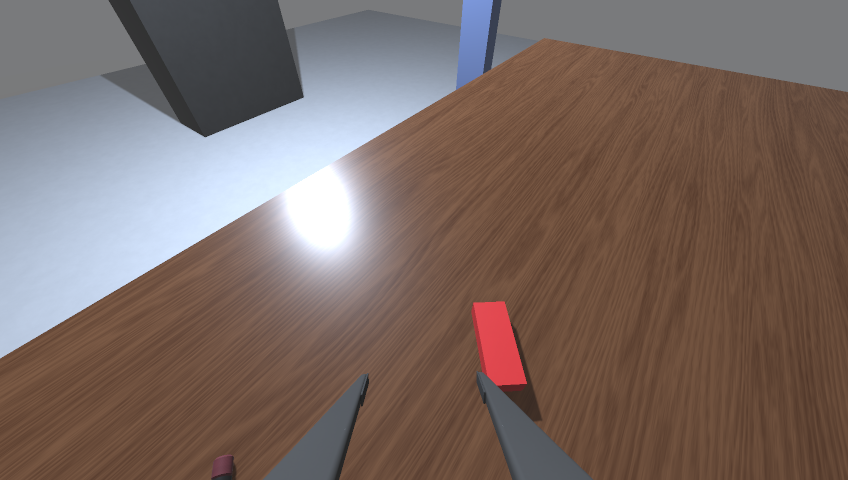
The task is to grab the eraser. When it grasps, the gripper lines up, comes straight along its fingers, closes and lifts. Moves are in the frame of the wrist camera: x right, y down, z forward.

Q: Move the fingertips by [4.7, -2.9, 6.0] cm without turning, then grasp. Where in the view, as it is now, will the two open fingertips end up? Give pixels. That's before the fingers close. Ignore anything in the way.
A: [454, 294] and [530, 293]

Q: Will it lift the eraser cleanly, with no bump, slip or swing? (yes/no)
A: no

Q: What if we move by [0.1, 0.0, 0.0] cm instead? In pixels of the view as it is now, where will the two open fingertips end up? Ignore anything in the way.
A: [371, 378] and [478, 376]

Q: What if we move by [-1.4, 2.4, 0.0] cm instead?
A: [338, 429] and [446, 427]
